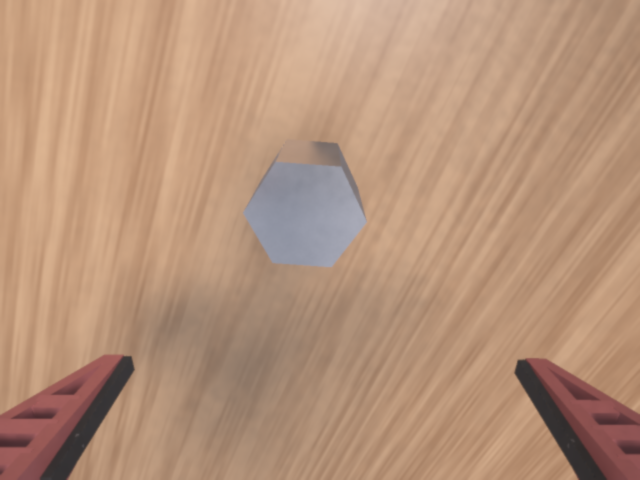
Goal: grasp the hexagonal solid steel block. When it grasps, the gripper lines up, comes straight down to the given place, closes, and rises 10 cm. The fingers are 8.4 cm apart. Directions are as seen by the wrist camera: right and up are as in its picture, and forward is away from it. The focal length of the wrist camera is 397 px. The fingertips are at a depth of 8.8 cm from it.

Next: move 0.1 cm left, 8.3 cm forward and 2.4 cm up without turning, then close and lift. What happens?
A finger catches its edge, and pushes it aside.
